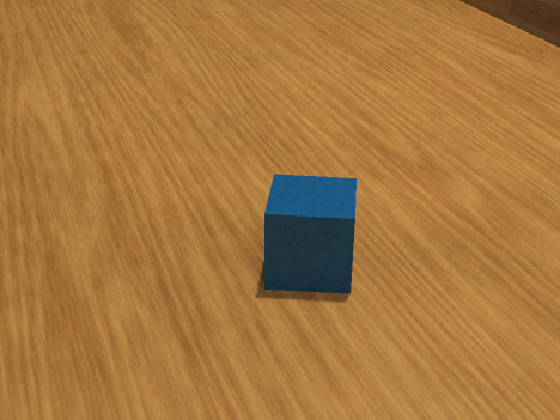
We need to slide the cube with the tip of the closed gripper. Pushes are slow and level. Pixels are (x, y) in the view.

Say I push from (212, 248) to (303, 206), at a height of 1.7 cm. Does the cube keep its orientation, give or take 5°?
No.
